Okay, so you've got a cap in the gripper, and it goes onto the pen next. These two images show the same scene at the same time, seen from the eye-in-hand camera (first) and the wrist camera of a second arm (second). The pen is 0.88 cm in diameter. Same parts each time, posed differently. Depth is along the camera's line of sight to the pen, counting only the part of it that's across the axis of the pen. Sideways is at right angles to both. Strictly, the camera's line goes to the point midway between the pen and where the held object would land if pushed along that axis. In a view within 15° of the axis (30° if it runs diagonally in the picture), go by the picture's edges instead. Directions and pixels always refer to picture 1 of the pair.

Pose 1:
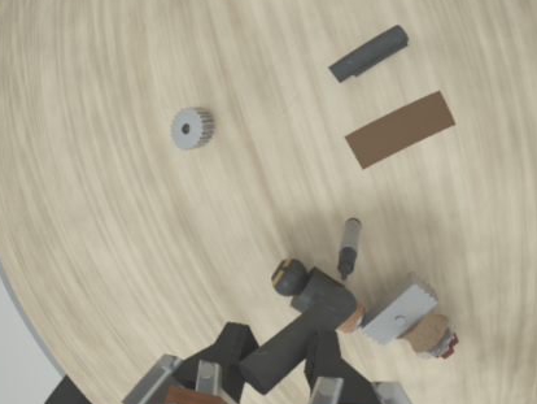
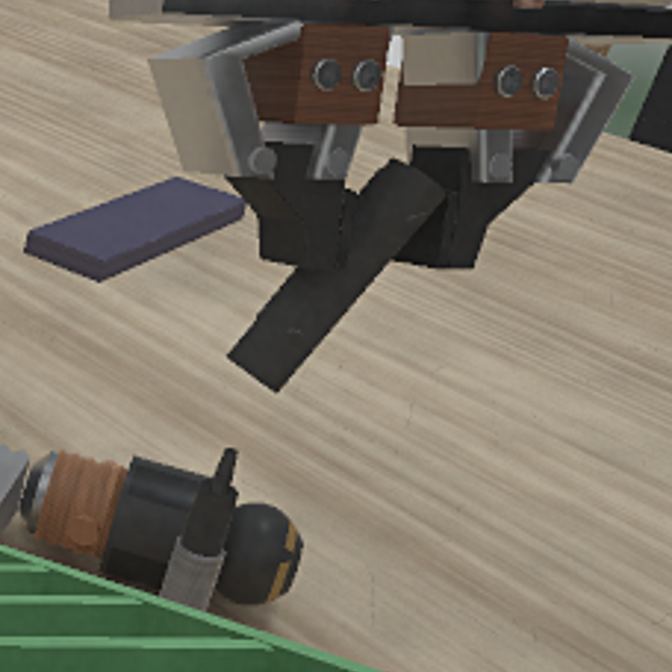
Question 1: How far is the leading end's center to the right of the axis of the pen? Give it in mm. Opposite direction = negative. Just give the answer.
2

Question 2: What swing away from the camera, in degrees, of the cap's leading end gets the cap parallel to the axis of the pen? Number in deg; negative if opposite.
9

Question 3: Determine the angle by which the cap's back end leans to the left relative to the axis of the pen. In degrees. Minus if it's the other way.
30

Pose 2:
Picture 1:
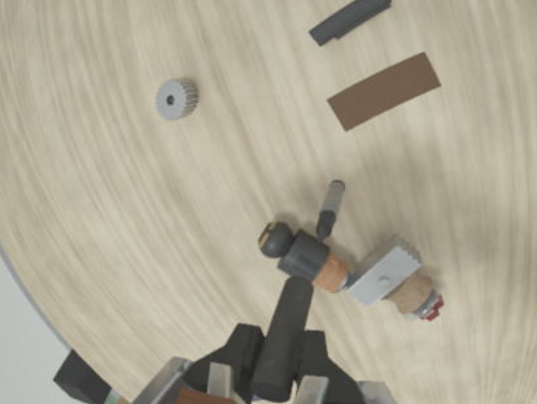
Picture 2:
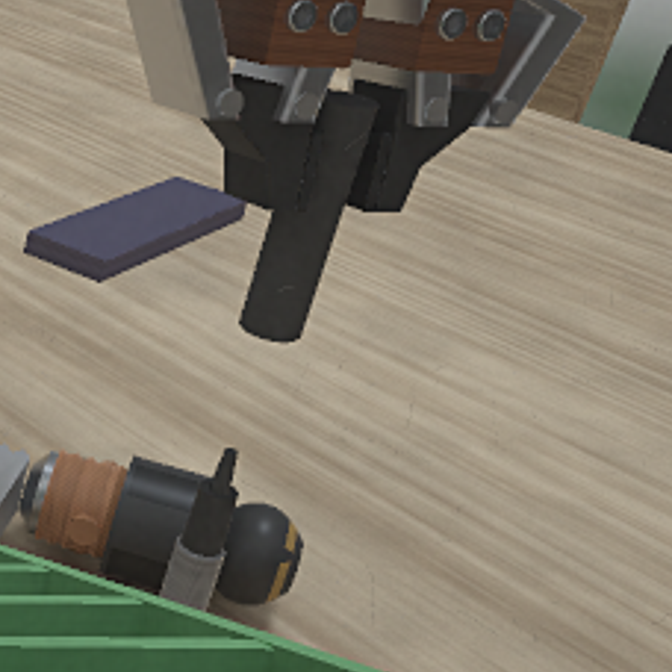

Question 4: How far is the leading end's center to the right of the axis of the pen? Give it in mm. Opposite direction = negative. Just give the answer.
-3

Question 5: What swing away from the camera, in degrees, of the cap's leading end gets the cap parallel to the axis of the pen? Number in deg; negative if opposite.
0

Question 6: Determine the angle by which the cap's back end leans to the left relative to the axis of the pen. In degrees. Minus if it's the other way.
0

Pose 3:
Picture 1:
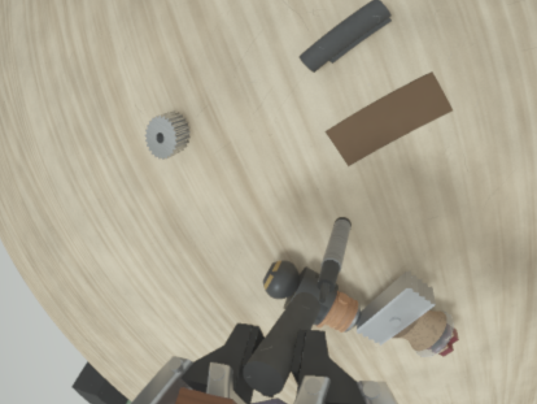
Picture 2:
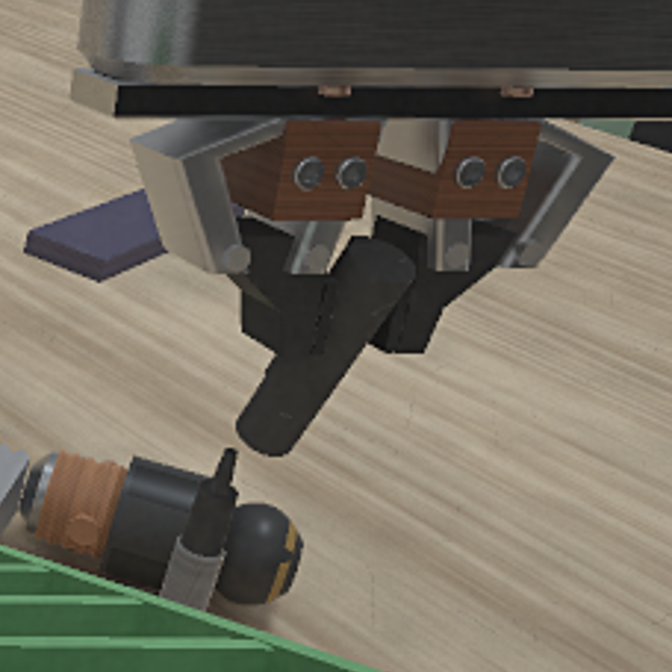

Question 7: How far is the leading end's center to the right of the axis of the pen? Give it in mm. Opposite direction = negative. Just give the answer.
-6

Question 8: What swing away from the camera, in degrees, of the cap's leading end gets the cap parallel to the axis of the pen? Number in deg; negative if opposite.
-17

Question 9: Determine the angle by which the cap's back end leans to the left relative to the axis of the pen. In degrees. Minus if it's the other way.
6

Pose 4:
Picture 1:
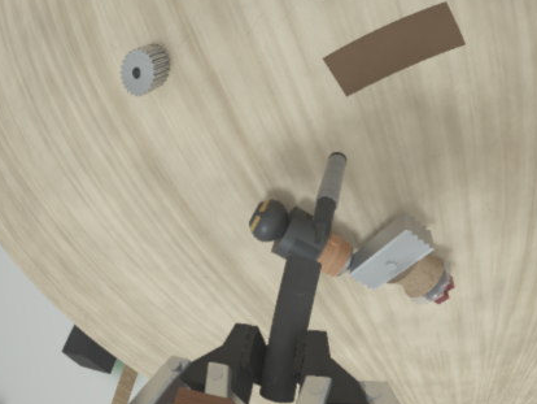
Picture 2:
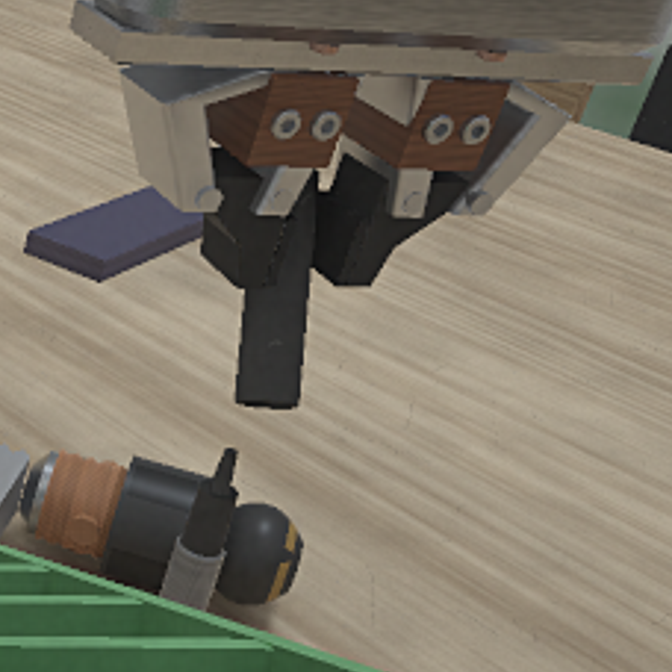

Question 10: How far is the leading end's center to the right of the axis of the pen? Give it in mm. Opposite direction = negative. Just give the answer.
-3

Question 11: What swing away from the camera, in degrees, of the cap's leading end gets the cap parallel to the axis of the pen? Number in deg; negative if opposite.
34

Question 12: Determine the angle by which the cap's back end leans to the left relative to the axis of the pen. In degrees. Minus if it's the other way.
1

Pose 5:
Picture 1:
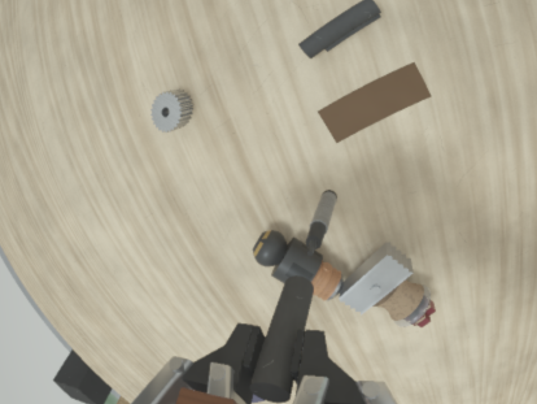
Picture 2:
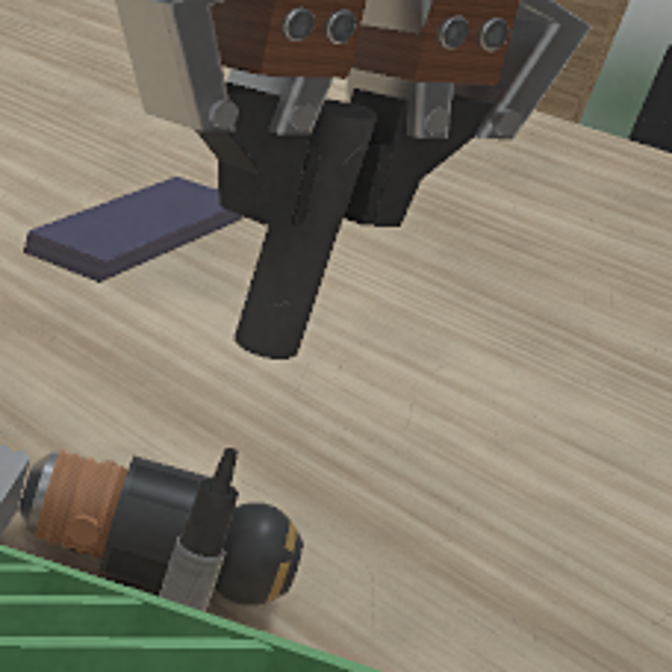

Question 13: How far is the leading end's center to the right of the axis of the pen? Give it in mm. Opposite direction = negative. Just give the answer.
0

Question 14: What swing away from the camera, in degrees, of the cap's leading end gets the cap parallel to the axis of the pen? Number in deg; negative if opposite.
0

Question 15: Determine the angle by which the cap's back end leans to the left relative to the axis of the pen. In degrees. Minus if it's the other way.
0
